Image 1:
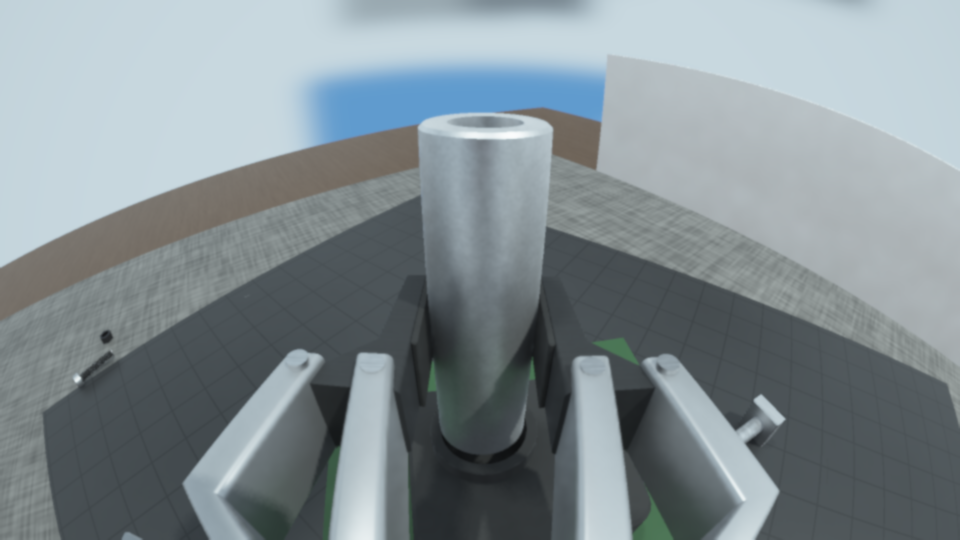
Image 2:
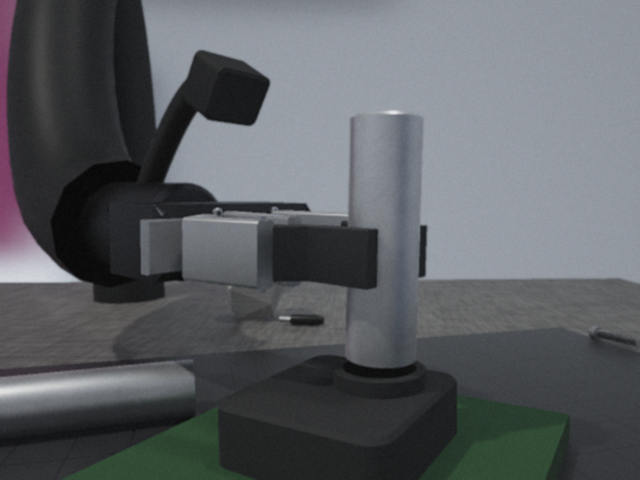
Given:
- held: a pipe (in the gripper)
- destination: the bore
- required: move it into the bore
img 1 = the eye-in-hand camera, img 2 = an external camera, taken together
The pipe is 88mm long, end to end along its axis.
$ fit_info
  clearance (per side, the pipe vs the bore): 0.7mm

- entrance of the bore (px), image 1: (483, 427)
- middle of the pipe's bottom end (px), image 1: (481, 420)
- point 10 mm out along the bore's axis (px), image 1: (483, 409)
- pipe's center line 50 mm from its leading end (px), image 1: (483, 286)
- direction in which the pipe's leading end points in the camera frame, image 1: [-0.01, 0.86, 0.51]
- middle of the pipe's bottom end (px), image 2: (380, 356)
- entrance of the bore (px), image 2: (379, 366)
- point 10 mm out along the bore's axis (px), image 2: (378, 340)
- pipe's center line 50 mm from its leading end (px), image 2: (383, 222)
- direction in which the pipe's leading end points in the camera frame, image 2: [-0.01, 1.00, 0.09]
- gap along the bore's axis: 0.4 cm
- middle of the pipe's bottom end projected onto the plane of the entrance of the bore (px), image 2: (380, 366)
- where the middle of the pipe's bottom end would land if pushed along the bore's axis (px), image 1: (481, 427)
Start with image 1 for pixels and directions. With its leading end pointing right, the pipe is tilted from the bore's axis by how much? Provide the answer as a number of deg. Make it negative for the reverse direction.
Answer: 0
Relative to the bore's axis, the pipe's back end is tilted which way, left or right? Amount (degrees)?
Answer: 0 deg
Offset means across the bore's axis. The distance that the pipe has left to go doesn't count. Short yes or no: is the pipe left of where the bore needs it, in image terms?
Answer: Yes
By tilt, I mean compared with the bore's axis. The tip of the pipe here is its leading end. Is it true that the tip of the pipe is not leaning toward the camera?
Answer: No
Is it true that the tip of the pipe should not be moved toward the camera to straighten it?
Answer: Yes
